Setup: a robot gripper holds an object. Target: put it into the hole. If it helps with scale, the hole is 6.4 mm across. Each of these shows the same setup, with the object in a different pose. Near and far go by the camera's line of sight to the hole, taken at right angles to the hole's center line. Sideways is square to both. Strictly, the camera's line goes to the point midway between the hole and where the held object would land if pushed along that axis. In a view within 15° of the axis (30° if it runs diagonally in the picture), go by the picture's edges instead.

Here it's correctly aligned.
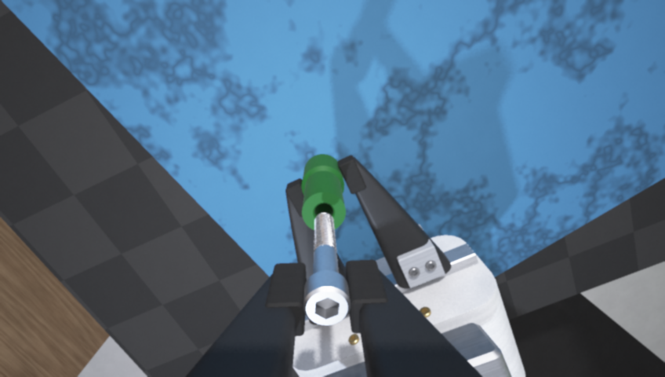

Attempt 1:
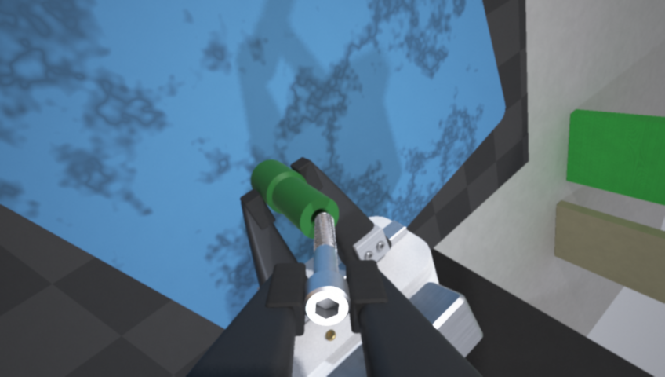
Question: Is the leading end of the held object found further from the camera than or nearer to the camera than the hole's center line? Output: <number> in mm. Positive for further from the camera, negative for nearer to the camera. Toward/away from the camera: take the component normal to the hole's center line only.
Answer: -1
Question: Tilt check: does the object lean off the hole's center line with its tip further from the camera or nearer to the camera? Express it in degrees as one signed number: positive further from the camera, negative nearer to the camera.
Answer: 22
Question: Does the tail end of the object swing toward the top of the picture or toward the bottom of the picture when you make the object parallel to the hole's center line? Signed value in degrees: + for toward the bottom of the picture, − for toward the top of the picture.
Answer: -20
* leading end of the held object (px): (324, 220)
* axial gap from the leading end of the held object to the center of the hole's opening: 4 mm

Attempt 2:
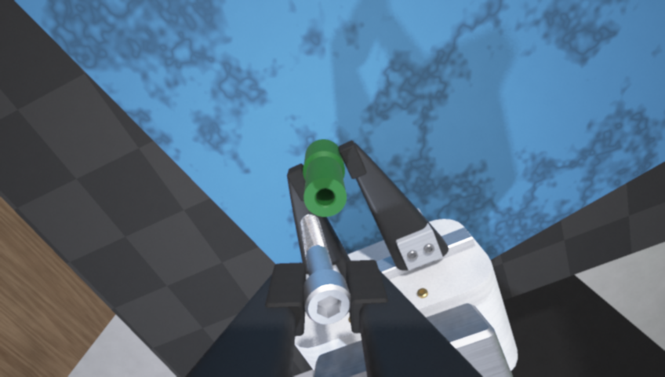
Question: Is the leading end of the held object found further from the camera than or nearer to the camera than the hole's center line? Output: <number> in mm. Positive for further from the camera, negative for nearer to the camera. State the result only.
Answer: 4
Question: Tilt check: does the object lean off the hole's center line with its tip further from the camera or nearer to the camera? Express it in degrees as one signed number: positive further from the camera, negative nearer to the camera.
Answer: 4
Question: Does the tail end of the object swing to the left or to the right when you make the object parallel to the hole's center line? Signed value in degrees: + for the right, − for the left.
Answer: -7
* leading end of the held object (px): (309, 222)
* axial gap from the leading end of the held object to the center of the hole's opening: 10 mm

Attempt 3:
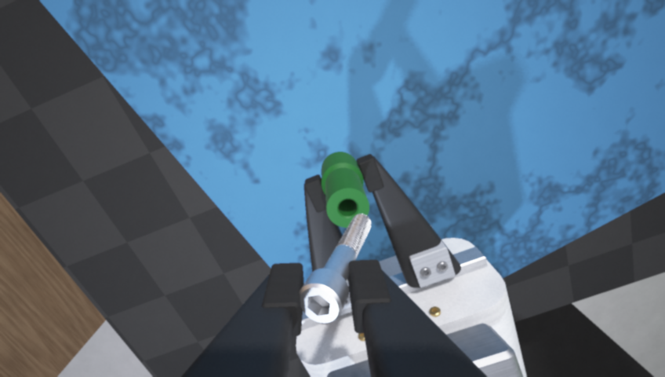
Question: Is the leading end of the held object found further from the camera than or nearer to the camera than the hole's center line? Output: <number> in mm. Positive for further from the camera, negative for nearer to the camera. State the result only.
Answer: 1
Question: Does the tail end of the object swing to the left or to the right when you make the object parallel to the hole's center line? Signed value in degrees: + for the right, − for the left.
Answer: 19
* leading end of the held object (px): (361, 222)
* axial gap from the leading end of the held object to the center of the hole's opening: 10 mm

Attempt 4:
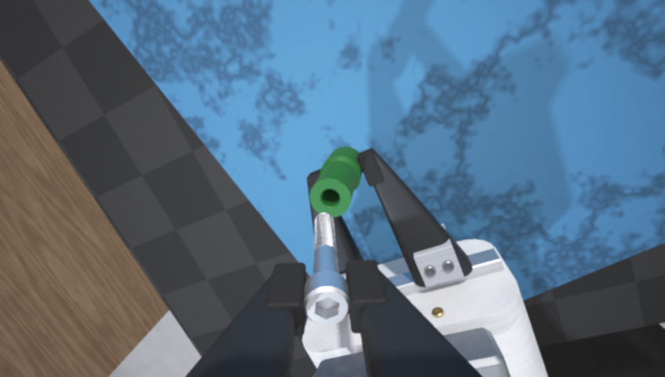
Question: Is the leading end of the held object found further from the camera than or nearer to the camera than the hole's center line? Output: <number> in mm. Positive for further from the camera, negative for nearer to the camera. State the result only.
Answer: 2
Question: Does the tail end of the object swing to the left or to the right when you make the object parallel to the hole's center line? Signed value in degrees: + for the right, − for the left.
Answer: -11
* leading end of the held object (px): (324, 220)
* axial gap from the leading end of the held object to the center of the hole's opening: 12 mm

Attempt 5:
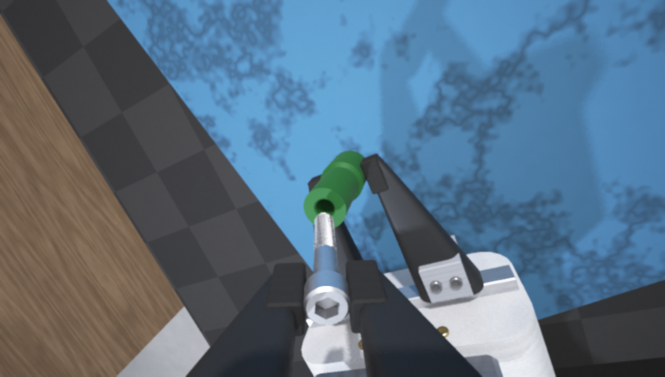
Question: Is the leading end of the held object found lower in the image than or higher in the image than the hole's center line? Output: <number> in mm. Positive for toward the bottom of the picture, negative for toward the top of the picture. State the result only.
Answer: 2
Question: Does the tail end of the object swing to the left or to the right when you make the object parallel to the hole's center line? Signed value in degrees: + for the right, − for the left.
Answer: -16
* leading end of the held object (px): (324, 220)
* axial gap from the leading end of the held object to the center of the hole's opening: 5 mm

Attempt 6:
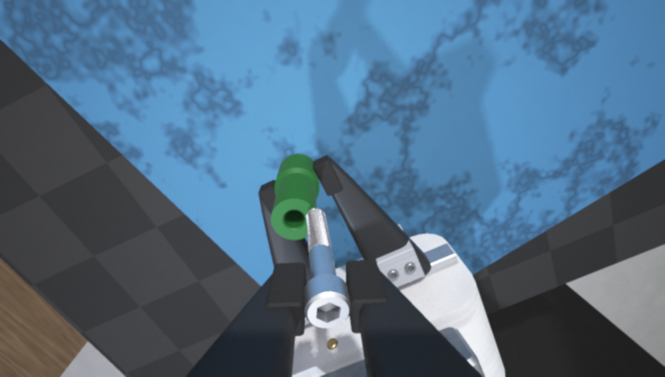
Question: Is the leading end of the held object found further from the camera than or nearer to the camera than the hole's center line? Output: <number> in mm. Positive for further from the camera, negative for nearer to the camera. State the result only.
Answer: -2
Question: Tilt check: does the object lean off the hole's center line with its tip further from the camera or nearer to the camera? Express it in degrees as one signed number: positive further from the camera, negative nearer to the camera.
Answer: -2
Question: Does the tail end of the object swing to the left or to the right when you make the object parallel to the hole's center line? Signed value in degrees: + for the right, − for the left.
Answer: -2
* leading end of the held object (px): (315, 216)
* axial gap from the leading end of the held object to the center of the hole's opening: 1 mm

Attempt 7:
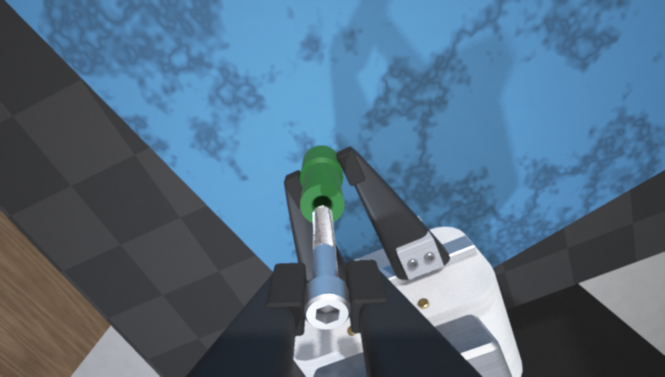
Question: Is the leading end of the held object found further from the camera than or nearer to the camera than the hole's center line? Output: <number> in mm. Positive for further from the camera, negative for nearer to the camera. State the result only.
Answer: 0
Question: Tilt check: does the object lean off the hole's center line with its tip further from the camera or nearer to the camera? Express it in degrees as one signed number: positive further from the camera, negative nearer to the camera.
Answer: -4
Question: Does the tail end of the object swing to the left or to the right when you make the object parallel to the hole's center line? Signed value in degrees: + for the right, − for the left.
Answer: -1
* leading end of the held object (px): (322, 213)
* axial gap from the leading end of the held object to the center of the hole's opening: 6 mm
